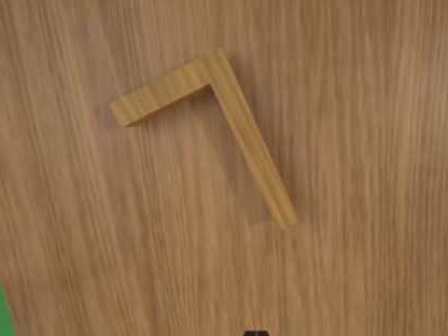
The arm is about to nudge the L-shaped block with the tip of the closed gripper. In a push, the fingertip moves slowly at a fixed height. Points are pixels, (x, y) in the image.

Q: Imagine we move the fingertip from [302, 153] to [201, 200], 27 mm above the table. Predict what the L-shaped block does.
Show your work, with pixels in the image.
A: In the image, it goes mostly left.
The center of mass is at [223, 127].
The push's line passes below the center of mass.
Pushing left, below the center of mass, turns it clockwise.
Answer: It slides, and turns clockwise by about 45° (seen from above).
